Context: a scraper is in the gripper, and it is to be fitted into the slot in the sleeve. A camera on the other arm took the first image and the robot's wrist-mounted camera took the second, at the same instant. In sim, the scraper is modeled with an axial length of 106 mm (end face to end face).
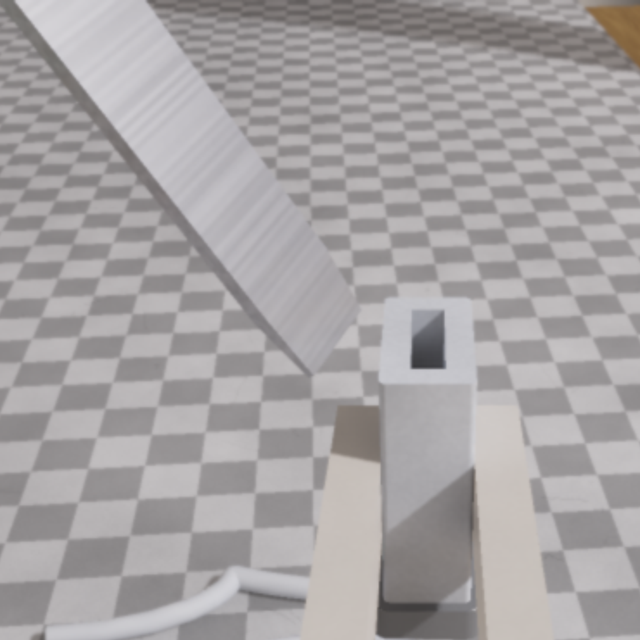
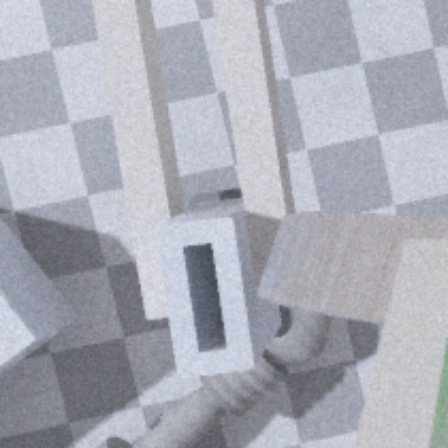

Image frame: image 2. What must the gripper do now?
Swing the scraper's rear end 32° left and 4° down in the image, pivoting on its tip. Twist it 29° counterclockwise, as seen from its rear end. Shift the scraper 9.5 mm left and 5.9 mm down in the image. Then slide it straight in.
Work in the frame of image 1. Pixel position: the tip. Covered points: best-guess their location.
(335, 342)
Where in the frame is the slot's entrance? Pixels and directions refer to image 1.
(427, 337)
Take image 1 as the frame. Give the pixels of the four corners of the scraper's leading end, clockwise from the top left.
(355, 311), (361, 309), (314, 376), (307, 377)
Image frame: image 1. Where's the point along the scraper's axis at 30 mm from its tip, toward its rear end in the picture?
(159, 112)
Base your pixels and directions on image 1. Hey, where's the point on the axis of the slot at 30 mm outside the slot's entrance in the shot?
(428, 70)
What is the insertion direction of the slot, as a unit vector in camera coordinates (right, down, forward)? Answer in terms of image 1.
[0.00, 0.86, 0.52]
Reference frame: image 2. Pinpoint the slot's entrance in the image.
(205, 298)
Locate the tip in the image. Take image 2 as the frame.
(272, 256)
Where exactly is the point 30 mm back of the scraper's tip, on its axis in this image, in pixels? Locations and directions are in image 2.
(381, 268)
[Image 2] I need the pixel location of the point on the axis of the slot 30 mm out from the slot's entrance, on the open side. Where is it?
(158, 342)
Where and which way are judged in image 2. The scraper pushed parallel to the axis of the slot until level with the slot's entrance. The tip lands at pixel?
(274, 254)
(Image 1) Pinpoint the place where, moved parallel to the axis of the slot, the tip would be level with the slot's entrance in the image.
(336, 357)
